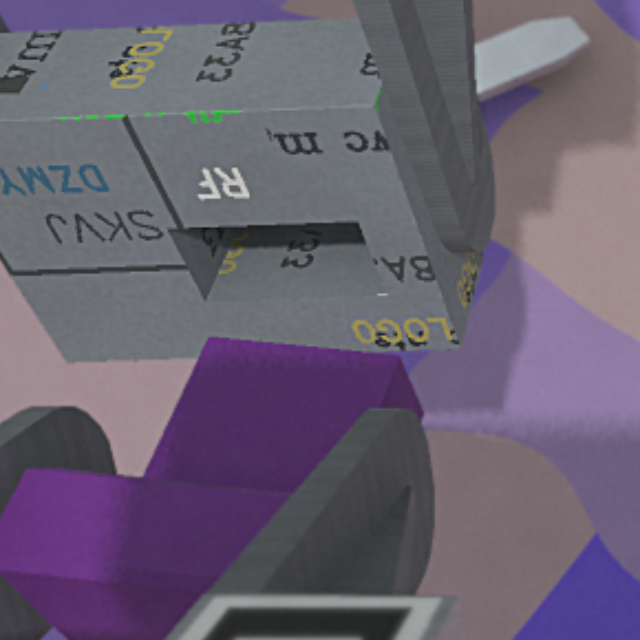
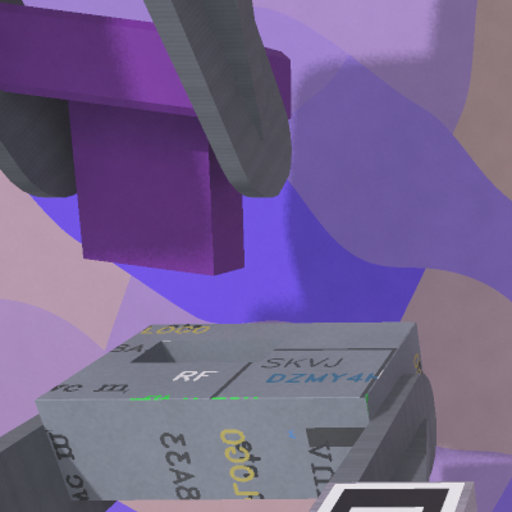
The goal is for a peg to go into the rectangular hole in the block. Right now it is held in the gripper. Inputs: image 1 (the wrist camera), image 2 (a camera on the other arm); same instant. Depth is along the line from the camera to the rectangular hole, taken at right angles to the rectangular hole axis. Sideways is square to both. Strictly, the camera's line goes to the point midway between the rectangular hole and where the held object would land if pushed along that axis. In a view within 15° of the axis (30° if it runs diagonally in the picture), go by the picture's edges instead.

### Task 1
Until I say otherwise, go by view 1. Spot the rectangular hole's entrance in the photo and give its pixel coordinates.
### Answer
(279, 262)

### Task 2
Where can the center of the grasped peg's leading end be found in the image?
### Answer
(319, 375)

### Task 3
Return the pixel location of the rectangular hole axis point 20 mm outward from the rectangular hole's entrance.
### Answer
(226, 395)

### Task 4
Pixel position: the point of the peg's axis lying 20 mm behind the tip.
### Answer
(251, 539)

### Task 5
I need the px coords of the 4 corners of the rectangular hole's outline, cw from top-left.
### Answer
(166, 228), (358, 221), (387, 295), (205, 302)

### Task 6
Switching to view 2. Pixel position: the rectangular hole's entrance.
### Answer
(209, 350)

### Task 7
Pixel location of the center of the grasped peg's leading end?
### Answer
(166, 263)

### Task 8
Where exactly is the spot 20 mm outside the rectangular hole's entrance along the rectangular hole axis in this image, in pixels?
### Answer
(176, 220)

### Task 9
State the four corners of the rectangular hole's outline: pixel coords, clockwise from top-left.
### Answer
(129, 363), (161, 340), (285, 339), (261, 361)

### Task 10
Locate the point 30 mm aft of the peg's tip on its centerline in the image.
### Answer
(153, 49)

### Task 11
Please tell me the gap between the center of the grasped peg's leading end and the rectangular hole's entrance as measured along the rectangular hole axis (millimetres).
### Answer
12.6 mm

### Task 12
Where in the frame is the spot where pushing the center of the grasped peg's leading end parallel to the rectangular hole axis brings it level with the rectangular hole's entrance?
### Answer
(187, 340)

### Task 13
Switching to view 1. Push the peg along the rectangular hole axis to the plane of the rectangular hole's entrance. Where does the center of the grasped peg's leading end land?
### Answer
(346, 295)

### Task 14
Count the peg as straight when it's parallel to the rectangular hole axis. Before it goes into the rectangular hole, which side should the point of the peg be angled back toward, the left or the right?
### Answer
It should be angled back toward the left.

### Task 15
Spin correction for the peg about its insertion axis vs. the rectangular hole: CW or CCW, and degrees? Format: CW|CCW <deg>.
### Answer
CCW 3.1

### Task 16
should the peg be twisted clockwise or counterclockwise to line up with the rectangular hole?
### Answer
counterclockwise

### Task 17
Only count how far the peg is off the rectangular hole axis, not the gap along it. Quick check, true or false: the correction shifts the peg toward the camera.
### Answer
True

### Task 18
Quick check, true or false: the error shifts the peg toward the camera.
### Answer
False

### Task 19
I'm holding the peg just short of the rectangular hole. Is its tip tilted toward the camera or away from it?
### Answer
Toward the camera.

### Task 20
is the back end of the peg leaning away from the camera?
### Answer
yes

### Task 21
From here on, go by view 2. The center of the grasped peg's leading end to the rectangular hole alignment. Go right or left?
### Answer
Right

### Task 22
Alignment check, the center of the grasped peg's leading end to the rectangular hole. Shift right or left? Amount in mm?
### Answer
Right, 2.7 mm
